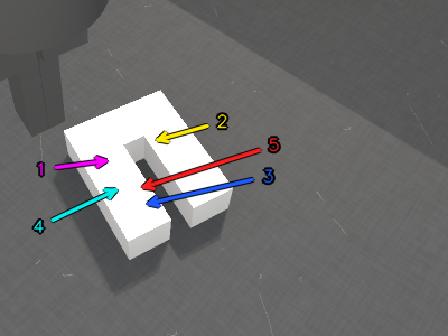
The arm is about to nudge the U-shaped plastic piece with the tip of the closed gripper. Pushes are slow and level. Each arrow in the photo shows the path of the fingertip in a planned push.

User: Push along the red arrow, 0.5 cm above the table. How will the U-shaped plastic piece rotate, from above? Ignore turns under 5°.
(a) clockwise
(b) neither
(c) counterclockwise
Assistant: a
